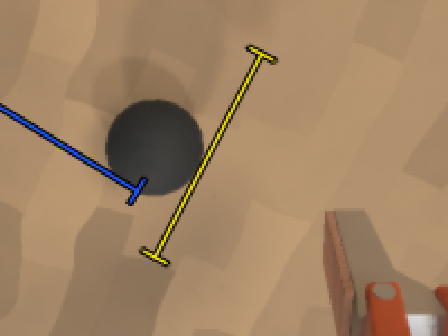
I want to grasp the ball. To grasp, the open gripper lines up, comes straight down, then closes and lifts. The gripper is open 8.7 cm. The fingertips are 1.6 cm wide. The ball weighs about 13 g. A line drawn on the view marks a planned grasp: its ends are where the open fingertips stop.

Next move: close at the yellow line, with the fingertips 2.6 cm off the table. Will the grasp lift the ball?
No.
